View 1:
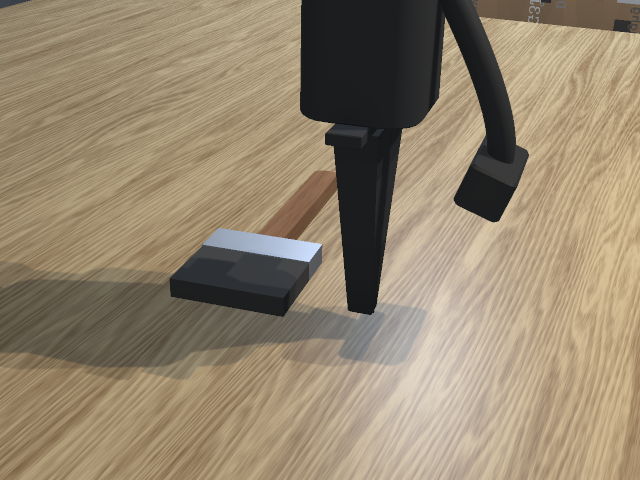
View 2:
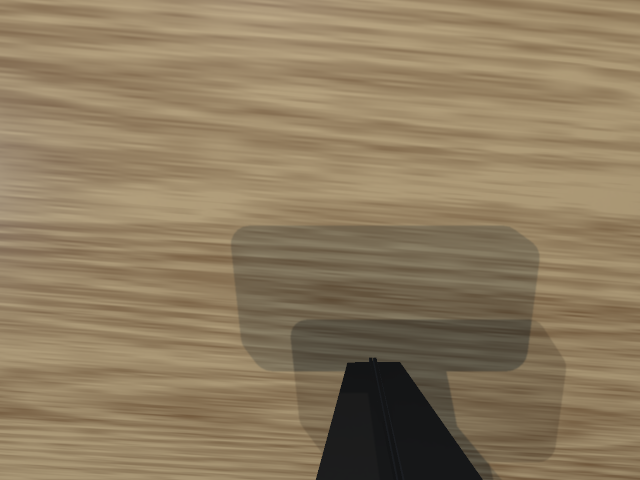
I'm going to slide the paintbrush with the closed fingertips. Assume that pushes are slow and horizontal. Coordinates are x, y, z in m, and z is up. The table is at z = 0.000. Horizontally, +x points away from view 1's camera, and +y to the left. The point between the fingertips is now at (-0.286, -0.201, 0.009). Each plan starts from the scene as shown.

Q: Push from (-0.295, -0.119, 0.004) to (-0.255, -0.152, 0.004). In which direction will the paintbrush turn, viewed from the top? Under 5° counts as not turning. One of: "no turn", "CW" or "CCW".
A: CCW

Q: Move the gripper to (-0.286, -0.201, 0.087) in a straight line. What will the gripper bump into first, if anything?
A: Nothing

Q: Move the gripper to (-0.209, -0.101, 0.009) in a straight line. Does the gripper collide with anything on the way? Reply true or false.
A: true

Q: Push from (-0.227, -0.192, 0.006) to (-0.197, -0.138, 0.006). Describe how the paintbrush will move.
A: It slides along with almost no turn.

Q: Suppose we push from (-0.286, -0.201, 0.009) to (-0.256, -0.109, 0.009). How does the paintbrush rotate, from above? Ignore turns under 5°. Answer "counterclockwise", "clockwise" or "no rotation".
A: clockwise

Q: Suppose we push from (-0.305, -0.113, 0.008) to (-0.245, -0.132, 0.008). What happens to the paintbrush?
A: It slides along with almost no turn.

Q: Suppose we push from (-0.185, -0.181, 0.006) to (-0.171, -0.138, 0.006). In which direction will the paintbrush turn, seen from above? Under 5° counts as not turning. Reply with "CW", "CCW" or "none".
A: CCW

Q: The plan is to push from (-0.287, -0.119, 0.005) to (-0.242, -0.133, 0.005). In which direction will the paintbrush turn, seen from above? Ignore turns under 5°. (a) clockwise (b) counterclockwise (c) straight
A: c

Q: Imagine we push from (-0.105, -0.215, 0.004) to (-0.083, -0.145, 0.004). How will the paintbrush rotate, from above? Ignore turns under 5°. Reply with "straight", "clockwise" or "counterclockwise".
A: counterclockwise

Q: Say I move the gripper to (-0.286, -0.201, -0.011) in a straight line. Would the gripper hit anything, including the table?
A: Yes.

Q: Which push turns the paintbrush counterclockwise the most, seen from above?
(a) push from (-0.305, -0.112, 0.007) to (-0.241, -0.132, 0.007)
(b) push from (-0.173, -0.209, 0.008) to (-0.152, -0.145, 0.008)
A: (b)

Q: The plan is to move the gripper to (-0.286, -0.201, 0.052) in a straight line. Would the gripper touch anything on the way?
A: No.

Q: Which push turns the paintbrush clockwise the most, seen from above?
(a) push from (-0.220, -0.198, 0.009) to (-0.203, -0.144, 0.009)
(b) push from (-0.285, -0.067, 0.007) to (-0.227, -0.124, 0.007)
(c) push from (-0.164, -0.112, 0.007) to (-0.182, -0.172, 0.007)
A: (c)

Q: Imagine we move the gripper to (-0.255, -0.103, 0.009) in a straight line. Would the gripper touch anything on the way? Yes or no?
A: Yes
